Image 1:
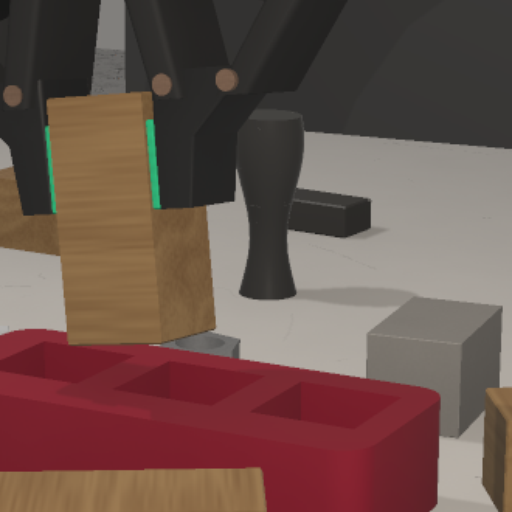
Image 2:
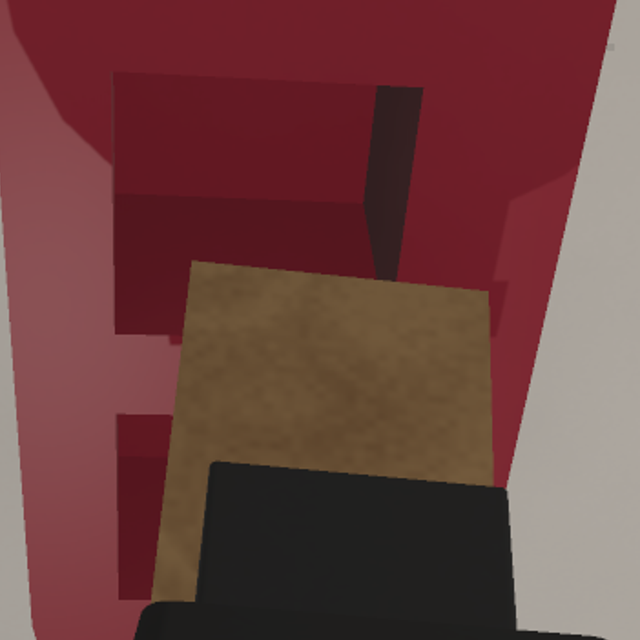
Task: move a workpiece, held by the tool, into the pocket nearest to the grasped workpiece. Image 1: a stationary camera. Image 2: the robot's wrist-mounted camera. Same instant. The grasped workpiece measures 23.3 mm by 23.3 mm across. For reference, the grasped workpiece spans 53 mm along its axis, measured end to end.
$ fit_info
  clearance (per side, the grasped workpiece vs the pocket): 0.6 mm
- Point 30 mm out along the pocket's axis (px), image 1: (189, 251)
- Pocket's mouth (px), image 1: (189, 382)
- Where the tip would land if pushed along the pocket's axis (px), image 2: (317, 303)
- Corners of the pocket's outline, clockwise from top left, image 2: (110, 71), (423, 87), (388, 341), (114, 334)
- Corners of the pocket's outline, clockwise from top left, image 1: (111, 389), (169, 360), (265, 375), (211, 405)
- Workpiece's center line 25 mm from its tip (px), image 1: (133, 224)
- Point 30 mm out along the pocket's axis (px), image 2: (284, 448)
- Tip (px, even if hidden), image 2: (328, 376)
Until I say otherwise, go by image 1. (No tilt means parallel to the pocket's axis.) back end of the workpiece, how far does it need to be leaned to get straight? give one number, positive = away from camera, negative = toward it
-9.8°
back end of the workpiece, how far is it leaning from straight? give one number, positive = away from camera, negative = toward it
+9.8°
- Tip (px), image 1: (143, 337)
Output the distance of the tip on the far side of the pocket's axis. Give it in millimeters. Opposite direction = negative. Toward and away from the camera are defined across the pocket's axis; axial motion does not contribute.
-1
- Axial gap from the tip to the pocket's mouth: 11 mm
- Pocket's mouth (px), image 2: (260, 217)
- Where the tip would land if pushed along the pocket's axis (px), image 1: (143, 383)
